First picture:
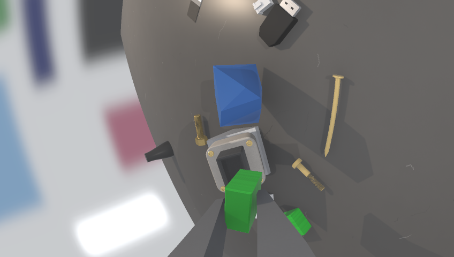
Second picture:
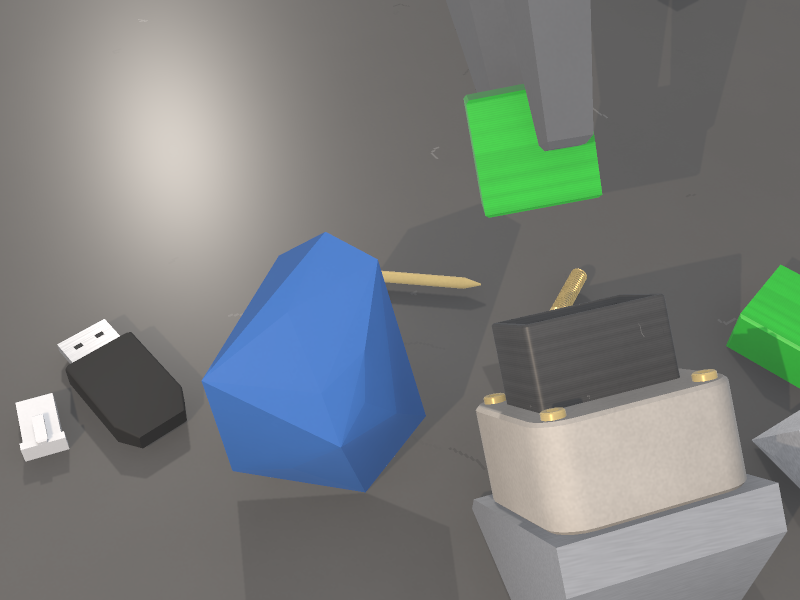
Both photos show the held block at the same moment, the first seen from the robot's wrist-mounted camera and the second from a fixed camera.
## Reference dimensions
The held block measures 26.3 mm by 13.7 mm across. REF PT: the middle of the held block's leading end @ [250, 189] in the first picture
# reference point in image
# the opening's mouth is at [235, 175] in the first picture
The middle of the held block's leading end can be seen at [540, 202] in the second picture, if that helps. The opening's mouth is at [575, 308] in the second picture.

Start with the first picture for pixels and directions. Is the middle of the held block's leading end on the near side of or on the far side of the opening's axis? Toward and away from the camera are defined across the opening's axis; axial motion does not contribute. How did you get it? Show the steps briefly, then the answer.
The first picture: leading end at [250, 189], opening at [235, 175]
The second picture: leading end at [540, 202], opening at [575, 308]
Let g be the gap along the axis, d the offset away from the first picture's camera, and s the offset to the right in the first picture
s ≈ 11.4 mm
In the first picture it looks 6.8 mm out along the axis: 0.42 g + 0.9 d - 0.09 s = 6.8
In the second picture it looks 25.6 mm out along the axis: 1.0 g + 0.09 s = 25.6
Solving: g = 24.6 mm, d = -2.8 mm
=> near side
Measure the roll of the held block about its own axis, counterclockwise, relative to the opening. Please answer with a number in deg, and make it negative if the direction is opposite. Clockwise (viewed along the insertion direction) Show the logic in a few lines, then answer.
Across its leading end, its midline runs from [240, 187] to [259, 190]
Matched to the opening, that would run from [241, 190] to [259, 187]
So it's rolled about 19° clockwise
=> -19
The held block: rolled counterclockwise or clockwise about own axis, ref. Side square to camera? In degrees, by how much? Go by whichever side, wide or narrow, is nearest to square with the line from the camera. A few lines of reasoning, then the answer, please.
Across its leading end, its midline runs from [240, 187] to [259, 190]
Square to the camera, that would run from [241, 184] to [258, 193]
So it's rolled about 21° counterclockwise
=> 21 degrees counterclockwise
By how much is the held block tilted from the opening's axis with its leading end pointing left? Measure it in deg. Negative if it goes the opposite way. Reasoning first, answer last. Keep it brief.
Leading end at [250, 189]
20 mm back along its center line: [240, 206]
If it were straight, that would be at [249, 206]
The difference has a component of 9.0 px left
At about 1.89 px/mm, that's 9.0 / 1.89 = 4.8 mm
Its tail end leans asin(4.8 / 20) = 14° that way, so its leading end points right
=> -14
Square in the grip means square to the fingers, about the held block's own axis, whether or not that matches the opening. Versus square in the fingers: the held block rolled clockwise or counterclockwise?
clockwise
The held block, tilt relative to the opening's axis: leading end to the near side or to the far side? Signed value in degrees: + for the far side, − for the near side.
-2
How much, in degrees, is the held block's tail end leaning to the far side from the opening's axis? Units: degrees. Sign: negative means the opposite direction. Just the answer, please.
2
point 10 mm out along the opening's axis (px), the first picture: [233, 180]
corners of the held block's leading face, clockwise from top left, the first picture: [241, 169], [261, 172], [258, 206], [240, 203]
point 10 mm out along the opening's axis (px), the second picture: [566, 264]
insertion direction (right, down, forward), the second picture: [0.20, 0.98, 0.05]
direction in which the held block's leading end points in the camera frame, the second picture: [0.19, 0.94, 0.29]
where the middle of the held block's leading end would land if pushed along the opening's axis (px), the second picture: [561, 307]
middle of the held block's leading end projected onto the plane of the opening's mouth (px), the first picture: [250, 173]
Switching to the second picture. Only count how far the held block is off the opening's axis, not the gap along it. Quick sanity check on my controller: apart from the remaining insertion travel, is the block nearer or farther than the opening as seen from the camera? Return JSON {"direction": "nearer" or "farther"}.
{"direction": "farther"}
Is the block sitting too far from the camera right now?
Yes
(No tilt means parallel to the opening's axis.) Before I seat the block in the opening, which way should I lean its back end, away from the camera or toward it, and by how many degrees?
Away from the camera, by 14 degrees.
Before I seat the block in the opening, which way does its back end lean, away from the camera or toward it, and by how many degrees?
Toward the camera, by 14 degrees.
